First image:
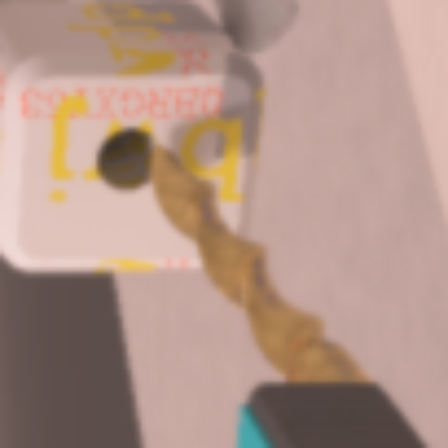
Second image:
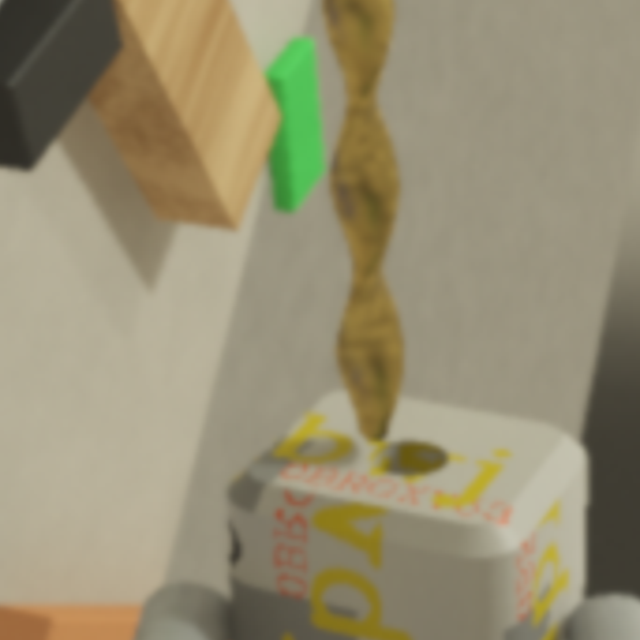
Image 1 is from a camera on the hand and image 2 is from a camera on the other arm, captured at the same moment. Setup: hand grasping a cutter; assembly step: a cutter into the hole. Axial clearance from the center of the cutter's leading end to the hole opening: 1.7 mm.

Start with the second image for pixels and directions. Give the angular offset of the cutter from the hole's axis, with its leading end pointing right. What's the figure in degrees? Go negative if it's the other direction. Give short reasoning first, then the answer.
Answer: Leading end at [372, 428]
30 mm back along its center line: [359, 43]
If it were straight, that would be at [369, 49]
The difference has a component of 9.9 px left
At about 13.74 px/mm, that's 9.9 / 13.74 = 0.7 mm
Its tail end leans asin(0.7 / 30) = 1° that way, so its leading end points right
Answer: 1

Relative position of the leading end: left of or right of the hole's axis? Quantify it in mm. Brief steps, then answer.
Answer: Leading end at [372, 428], hole at [409, 458]
Gap along the axis ≈ 1.7 mm
Pushed straight in, it lands at [372, 448]
Its miss has a component of 36.2 px left
Scale that way ≈ 13.1 px/mm
Offset = 36.2 / 13.1 = 2.8 mm
Answer: Left, 2.8 mm

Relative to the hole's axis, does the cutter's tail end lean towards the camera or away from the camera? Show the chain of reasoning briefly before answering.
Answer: Leading end at [372, 428]
30 mm back along its center line: [359, 43]
If it were straight, that would be at [369, 49]
The difference has a component of 6.6 px away from the camera
At about 3.47 px/mm, that's 6.6 / 3.47 = 1.9 mm
Its tail end leans asin(1.9 / 30) = 4° that way, so its leading end points towards the camera
Answer: Away

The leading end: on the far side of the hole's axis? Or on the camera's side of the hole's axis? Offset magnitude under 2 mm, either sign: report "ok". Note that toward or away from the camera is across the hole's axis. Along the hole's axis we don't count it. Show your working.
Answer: The second image: leading end at [372, 428], hole at [409, 458]
The first image: leading end at [168, 169], hole at [129, 159]
Let g be the gap along the axis, d the offset away from the second image's camera, and s the offset to the right in the second image
s ≈ -2.8 mm
In the second image it looks 2.2 mm out along the axis: 0.9 g + 0.44 d = 2.2
In the first image it looks 2.6 mm out along the axis: 0.41 g + 0.89 d - 0.19 s = 2.6
Solving: g = 1.7 mm, d = 1.5 mm
Answer: ok
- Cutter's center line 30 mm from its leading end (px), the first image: [278, 317]
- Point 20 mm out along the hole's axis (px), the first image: [184, 241]
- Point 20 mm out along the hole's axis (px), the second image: [408, 209]
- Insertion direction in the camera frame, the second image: [0.01, 0.96, 0.28]
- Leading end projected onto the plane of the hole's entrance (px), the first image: [163, 162]

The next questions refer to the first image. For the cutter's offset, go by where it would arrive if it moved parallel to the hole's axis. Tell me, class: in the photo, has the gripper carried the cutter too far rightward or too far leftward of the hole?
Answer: It has carried it too far rightward.

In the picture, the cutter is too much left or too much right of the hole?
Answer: Too much right
